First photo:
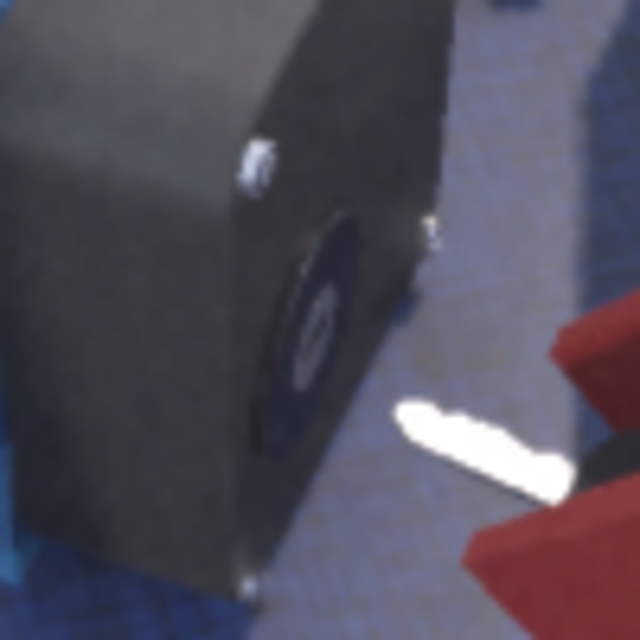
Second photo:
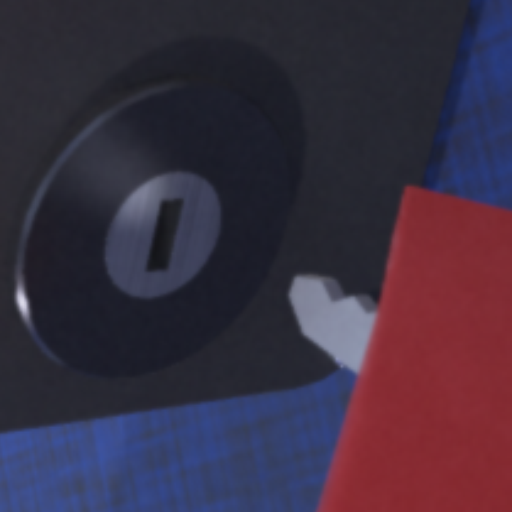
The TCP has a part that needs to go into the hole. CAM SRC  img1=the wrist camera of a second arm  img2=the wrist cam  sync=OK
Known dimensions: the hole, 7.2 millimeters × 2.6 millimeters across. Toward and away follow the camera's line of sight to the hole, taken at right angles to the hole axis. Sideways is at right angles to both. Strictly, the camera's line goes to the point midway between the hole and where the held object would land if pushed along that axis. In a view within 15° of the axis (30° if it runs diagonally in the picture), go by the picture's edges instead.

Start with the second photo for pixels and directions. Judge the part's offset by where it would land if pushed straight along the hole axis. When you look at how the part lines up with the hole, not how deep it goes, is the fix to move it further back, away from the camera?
No

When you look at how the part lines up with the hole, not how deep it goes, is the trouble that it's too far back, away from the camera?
Yes

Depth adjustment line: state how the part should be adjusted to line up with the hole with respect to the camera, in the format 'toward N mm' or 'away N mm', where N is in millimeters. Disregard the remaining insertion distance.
toward 6.7 mm

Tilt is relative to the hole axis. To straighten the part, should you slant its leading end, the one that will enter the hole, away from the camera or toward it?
away
